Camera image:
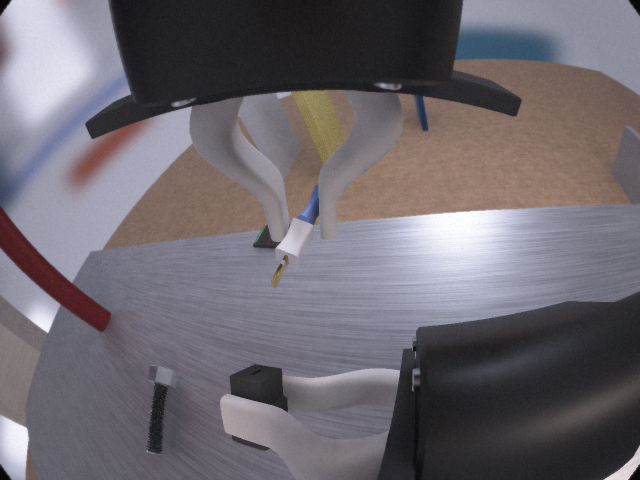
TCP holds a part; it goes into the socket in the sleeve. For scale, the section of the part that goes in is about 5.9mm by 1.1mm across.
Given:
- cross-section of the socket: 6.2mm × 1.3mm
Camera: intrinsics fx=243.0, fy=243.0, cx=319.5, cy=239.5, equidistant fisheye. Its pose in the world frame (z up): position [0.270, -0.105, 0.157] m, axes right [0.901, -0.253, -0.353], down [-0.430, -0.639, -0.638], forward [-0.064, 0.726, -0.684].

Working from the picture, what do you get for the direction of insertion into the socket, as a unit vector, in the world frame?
[-0.40, -0.78, -0.48]

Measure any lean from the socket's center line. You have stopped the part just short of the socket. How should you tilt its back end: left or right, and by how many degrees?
Left, 26°

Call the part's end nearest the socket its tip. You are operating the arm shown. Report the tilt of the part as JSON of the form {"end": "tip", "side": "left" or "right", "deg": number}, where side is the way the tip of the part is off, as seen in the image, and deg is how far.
{"end": "tip", "side": "left", "deg": 26}

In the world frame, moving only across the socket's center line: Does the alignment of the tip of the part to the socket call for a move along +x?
No

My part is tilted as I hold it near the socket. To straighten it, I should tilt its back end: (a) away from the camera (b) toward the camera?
b

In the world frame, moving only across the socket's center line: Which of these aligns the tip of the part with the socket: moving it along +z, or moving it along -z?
-z

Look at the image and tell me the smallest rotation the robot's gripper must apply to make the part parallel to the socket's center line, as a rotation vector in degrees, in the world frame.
[21, -18, 11]

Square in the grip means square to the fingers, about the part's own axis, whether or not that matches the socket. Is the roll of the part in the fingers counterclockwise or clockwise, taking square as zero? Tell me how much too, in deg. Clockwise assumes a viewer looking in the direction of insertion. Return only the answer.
5° counterclockwise

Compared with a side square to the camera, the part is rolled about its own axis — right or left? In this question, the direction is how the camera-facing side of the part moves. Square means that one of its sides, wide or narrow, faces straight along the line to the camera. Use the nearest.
Left

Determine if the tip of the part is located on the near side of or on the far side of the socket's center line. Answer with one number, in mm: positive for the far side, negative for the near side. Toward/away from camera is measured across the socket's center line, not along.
-6

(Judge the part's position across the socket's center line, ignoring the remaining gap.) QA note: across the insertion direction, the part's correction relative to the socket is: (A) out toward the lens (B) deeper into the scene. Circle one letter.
B
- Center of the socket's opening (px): (256,372)
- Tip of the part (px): (273,285)
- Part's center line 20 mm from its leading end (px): (299,235)
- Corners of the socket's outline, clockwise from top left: (250,374), (259,369), (263,370), (253,374)
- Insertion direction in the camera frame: [0.01, 0.98, -0.21]
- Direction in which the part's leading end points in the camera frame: [-0.37, 0.78, -0.51]

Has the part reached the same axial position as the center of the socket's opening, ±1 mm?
No
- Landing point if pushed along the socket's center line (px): (275,377)
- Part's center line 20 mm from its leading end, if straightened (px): (274,223)
